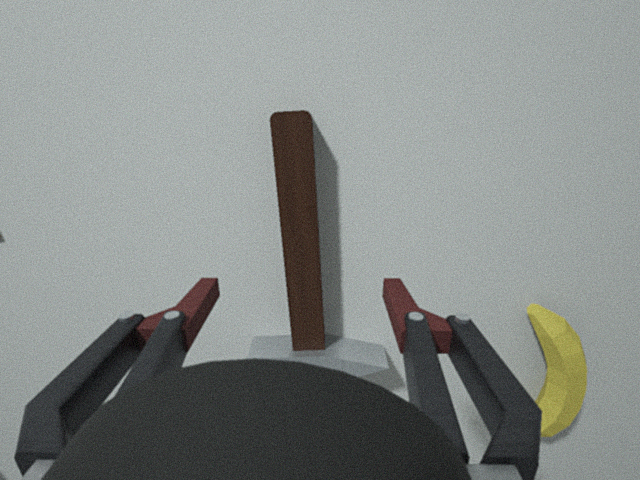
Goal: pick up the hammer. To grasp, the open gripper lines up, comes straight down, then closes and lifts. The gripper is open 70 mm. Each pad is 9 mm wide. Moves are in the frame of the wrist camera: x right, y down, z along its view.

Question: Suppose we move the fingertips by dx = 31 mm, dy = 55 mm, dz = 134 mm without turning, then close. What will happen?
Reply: A finger hits the hammer on the way in.

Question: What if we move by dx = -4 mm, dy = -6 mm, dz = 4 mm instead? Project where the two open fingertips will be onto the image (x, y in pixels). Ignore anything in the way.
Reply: (213, 271) and (372, 271)

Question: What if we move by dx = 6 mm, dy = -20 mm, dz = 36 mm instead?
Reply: (249, 241) and (380, 241)

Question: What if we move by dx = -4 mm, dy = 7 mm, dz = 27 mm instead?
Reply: (226, 293) and (364, 293)

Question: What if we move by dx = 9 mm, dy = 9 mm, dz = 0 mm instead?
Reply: (241, 307) and (404, 308)
